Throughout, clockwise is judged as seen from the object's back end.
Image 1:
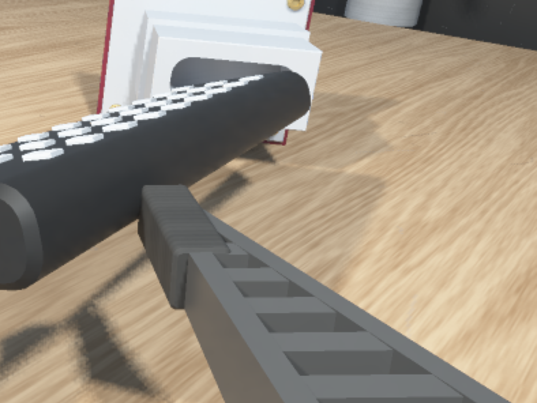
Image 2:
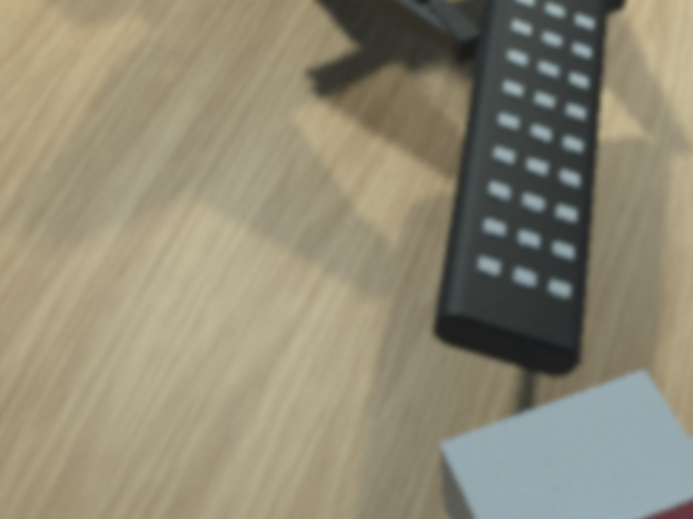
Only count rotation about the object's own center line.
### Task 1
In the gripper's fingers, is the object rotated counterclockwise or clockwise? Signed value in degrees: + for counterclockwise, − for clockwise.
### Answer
13.3

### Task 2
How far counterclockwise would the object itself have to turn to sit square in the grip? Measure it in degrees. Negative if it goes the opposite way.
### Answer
-13.3
